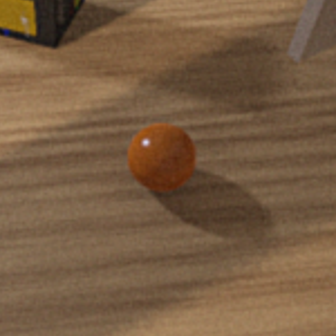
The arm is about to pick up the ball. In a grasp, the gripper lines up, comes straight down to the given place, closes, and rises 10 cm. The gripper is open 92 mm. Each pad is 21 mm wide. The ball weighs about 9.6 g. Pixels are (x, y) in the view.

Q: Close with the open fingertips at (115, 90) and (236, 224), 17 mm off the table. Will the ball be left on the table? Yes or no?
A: No
